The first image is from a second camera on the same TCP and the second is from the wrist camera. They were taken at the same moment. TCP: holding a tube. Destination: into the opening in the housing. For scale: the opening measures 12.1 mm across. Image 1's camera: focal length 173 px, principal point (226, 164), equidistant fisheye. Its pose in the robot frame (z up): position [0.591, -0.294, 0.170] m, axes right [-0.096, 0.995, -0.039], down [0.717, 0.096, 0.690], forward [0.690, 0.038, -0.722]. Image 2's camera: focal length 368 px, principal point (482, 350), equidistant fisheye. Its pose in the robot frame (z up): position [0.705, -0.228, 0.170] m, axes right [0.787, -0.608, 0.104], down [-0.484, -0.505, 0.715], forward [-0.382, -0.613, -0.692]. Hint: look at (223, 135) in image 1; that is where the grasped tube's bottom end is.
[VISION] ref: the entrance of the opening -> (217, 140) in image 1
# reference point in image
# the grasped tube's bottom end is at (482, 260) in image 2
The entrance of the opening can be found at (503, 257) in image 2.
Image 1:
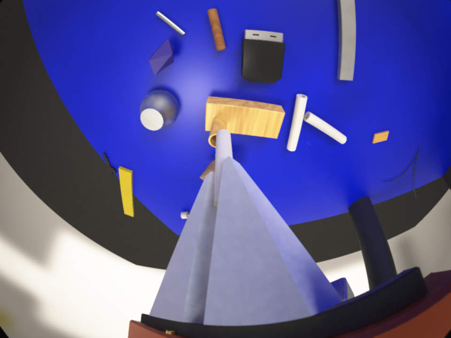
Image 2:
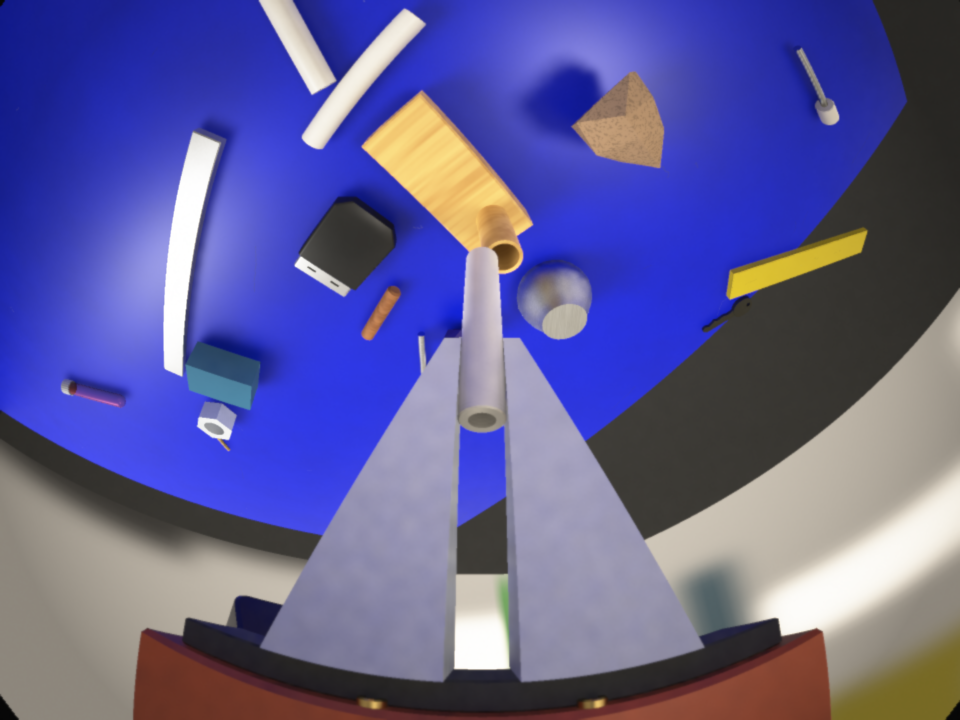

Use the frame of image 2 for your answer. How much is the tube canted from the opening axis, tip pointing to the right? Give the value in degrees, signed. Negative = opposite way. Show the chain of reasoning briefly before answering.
Tip at (482, 260)
50 mm back along its center line: (482, 360)
If it were straight, that would be at (501, 359)
The difference has a component of 19.0 px to the left
At about 3.71 px/mm, that's 19.0 / 3.71 = 5.1 mm
Its rear end leans asin(5.1 / 50) = 6° that way, so its tip points to the right
So: 6
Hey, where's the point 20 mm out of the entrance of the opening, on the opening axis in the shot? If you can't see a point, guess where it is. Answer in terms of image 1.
(215, 156)
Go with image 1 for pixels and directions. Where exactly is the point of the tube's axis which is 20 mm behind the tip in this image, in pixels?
(223, 149)
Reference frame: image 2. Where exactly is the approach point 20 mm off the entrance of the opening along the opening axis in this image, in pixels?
(512, 288)
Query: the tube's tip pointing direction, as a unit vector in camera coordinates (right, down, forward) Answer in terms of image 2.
[0.00, -0.72, 0.69]
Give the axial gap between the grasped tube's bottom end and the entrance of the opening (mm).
0.8 mm
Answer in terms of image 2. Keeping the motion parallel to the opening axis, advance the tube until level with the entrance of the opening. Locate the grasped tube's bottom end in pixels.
(481, 259)
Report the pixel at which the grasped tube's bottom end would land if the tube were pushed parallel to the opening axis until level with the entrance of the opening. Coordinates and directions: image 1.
(223, 134)
